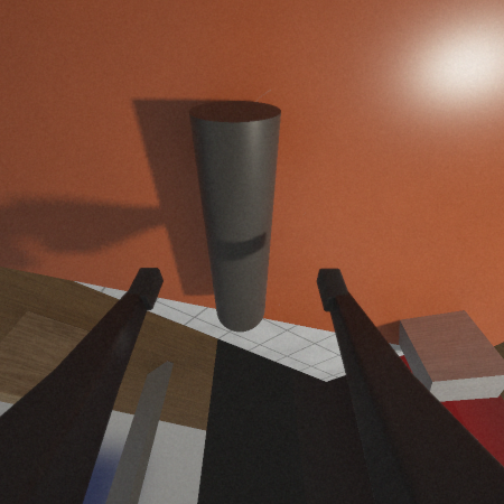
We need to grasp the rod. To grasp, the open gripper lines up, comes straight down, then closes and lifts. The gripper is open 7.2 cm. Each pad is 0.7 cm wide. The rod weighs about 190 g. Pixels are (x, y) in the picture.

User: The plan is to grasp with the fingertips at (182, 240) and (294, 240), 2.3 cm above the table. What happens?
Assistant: It's held firmly, and lifts cleanly.
